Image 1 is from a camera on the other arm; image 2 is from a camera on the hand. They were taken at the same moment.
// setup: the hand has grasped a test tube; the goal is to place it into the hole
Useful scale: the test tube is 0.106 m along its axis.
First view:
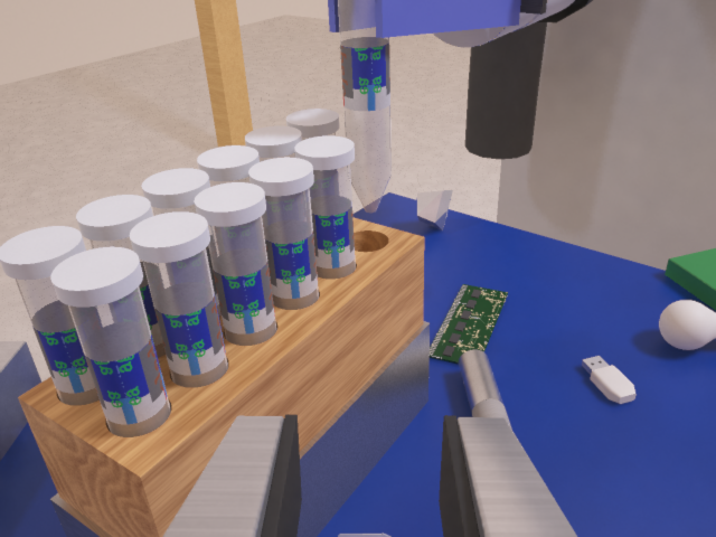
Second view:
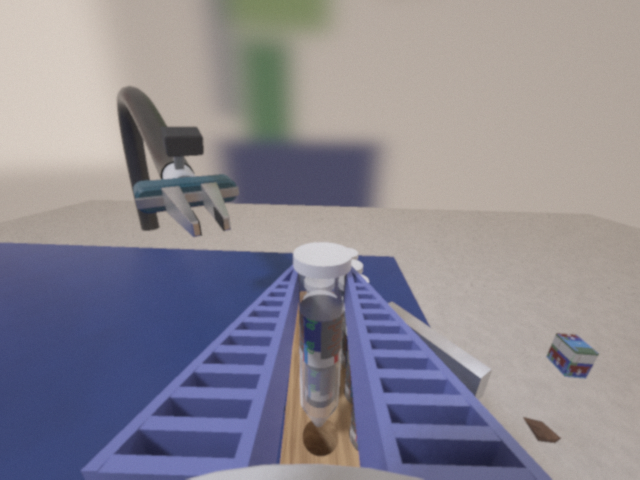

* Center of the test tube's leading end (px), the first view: (370, 210)
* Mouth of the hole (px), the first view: (366, 240)
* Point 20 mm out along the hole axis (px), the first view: (365, 204)
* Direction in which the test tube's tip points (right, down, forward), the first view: [0.04, 0.85, 0.52]
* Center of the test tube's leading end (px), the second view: (318, 422)
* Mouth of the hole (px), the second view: (320, 435)
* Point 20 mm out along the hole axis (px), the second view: (321, 413)
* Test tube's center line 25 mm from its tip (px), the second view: (319, 390)
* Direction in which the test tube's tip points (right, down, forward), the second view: [-0.02, 0.93, 0.36]
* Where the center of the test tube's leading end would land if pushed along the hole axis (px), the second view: (318, 440)
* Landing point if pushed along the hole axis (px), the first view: (371, 239)
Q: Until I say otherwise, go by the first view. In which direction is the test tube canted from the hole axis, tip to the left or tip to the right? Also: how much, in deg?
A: 0°
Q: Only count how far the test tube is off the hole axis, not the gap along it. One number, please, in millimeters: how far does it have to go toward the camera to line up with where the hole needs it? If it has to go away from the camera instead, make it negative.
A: +1 mm
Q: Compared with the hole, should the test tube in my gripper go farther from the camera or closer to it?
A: It should go closer to the camera.
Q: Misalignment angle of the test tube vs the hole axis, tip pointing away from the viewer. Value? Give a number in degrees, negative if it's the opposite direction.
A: 0
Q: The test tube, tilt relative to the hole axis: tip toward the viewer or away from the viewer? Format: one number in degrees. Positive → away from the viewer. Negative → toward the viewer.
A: 0
